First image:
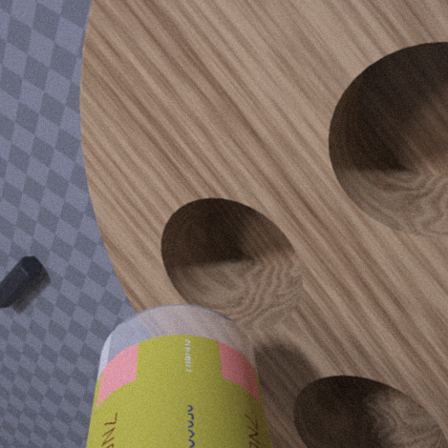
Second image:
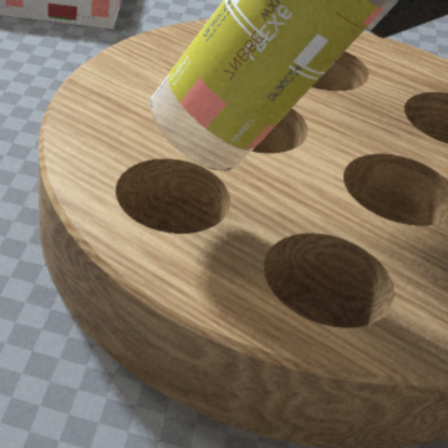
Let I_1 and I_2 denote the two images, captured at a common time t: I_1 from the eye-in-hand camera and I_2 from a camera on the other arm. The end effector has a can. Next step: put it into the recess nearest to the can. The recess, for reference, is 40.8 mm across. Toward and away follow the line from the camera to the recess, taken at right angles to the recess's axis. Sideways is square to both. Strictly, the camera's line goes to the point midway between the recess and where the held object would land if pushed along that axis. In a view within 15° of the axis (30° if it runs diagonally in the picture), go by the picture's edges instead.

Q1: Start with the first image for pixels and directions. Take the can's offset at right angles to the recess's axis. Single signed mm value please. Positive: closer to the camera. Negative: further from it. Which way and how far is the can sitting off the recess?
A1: -5.5

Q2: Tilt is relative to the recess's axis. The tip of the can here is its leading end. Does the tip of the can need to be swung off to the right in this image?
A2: Yes.

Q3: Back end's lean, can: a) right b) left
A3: a

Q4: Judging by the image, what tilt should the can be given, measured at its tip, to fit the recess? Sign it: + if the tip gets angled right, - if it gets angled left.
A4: 26°

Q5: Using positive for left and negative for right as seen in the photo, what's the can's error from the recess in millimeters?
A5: -3.0 mm
